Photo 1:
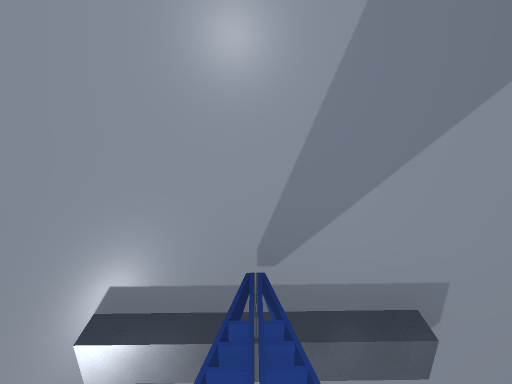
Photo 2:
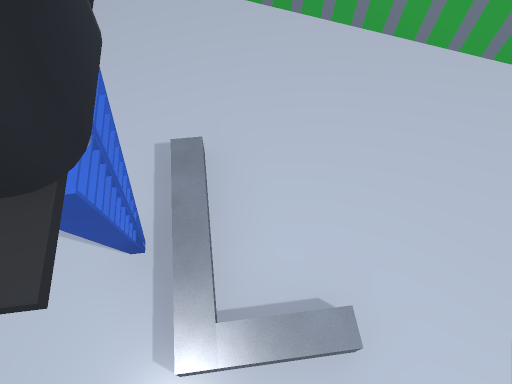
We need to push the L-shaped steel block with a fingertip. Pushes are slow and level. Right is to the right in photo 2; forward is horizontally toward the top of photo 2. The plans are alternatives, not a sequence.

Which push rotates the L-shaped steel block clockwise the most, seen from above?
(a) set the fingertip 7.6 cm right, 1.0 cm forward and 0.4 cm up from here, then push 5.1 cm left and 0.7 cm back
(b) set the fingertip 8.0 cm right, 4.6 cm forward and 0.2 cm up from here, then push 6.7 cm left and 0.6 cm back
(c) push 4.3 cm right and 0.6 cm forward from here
(c)

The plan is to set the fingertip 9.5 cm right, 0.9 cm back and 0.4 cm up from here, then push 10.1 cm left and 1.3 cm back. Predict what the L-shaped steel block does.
It slides along with almost no turn.

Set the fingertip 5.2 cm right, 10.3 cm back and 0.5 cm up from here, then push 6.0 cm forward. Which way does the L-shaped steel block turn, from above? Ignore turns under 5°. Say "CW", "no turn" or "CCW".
no turn

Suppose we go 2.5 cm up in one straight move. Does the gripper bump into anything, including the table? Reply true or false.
false

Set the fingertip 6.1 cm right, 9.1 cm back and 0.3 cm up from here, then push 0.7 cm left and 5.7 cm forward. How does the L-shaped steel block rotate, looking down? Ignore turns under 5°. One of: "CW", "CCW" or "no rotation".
no rotation

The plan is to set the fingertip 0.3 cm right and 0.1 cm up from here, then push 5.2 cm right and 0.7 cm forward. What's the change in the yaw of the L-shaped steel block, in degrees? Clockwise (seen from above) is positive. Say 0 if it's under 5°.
19

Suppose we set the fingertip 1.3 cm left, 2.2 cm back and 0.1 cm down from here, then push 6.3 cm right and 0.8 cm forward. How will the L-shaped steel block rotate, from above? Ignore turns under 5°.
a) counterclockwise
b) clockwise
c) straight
c

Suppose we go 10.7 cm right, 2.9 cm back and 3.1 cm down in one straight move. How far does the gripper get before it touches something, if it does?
About 1.9 cm

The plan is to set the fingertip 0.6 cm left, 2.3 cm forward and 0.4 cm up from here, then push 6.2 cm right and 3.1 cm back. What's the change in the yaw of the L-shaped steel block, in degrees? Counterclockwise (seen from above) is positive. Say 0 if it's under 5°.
-9

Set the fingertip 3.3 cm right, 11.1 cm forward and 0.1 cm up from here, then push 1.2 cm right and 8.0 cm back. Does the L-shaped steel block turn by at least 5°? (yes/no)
no
